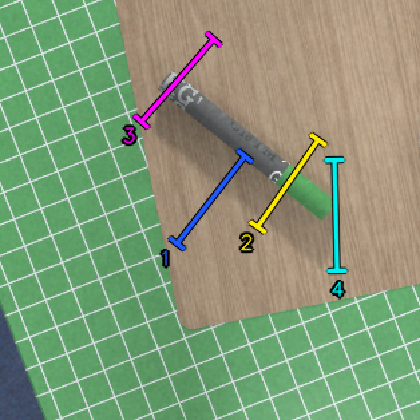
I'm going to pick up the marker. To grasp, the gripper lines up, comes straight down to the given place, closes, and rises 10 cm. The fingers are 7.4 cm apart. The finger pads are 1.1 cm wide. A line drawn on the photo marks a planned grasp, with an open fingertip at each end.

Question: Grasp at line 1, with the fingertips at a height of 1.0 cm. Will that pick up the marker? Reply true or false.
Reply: false
